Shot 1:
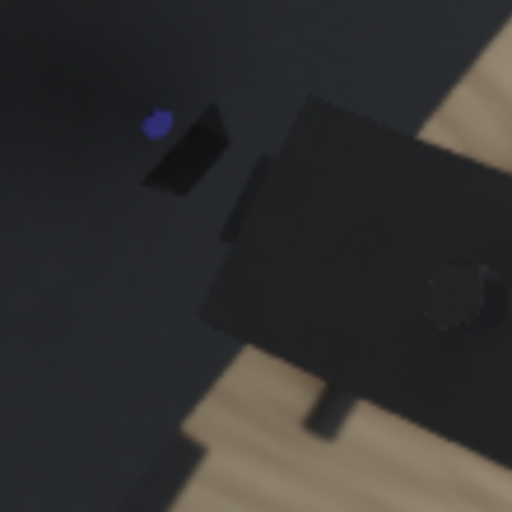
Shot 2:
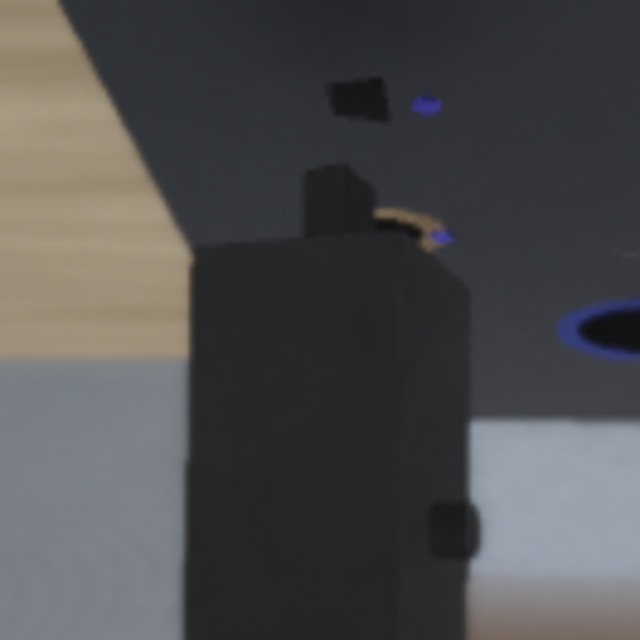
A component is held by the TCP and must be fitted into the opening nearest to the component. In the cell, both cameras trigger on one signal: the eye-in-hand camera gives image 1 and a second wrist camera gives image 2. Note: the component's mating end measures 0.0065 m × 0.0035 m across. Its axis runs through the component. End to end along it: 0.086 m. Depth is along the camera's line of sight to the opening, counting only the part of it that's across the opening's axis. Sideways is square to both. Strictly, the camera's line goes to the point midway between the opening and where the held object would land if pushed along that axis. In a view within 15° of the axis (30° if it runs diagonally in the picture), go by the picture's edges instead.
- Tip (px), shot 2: (338, 177)
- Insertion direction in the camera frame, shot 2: [0.02, -0.98, 0.21]
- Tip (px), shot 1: (255, 200)
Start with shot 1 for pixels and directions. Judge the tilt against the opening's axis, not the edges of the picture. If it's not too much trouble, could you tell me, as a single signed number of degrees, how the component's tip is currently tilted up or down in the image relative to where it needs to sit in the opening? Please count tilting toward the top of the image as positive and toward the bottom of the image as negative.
-5°
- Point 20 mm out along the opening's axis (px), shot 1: (389, 269)
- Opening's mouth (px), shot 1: (193, 156)
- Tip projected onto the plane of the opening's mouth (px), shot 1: (199, 167)
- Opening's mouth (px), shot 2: (358, 100)
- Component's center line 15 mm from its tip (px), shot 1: (416, 269)
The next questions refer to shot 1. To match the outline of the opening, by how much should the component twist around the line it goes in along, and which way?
Clockwise, 15°.
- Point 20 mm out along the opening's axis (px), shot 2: (346, 365)
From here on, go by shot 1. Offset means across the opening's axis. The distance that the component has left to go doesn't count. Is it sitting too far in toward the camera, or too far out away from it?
Too far out away from it
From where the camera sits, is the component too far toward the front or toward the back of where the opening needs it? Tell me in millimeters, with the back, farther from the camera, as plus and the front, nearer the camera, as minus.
+1.1 mm
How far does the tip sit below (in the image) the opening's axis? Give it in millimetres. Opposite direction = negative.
0.5
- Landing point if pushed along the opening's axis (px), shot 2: (341, 98)
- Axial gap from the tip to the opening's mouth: 6.1 mm
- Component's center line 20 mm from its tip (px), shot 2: (334, 454)
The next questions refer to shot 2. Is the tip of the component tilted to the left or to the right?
The tip is tilted to the left.
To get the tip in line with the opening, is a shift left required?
No
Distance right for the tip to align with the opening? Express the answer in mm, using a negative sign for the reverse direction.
1.2
